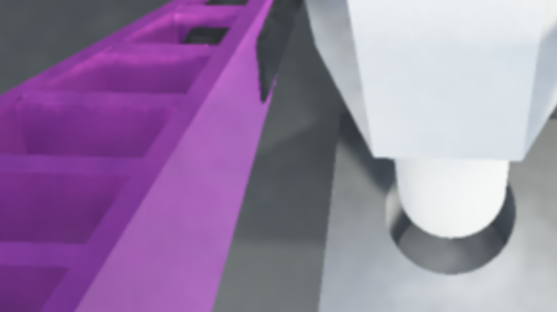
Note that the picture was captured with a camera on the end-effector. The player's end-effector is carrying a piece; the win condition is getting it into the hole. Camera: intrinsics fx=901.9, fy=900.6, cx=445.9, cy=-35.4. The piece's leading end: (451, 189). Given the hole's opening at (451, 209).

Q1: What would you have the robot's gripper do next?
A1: It's lined up and straight, so guide it straight in.
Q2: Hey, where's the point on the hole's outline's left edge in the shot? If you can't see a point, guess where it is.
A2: (386, 209)
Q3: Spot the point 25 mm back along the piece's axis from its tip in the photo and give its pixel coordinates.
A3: (451, 122)
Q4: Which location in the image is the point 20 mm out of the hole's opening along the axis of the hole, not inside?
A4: (451, 161)
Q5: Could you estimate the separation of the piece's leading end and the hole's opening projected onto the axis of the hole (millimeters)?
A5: 5.6
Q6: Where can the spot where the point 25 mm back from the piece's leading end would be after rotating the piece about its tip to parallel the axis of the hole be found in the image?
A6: (451, 122)
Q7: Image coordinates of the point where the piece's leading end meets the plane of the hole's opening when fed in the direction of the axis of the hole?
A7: (451, 202)
